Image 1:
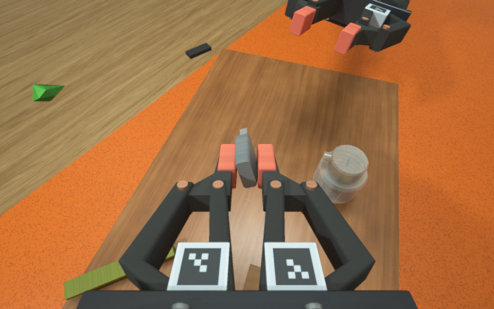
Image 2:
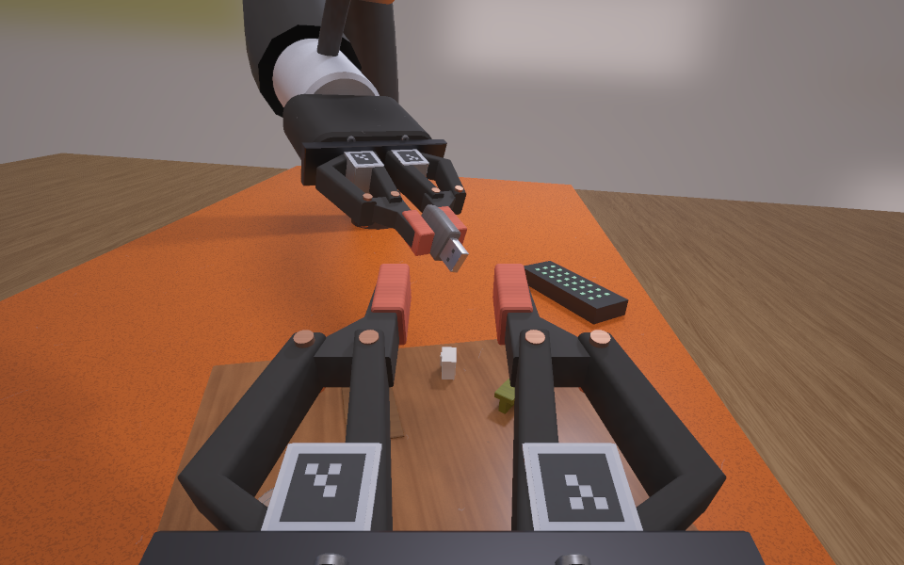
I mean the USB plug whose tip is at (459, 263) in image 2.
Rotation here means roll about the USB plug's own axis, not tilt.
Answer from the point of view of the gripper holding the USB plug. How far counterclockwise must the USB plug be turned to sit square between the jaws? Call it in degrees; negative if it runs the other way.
-15.3

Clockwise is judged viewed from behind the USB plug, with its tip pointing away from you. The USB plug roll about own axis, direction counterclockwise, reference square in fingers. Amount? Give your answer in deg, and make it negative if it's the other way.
15.3

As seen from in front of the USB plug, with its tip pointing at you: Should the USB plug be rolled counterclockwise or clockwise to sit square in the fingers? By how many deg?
Counterclockwise, 15.3°
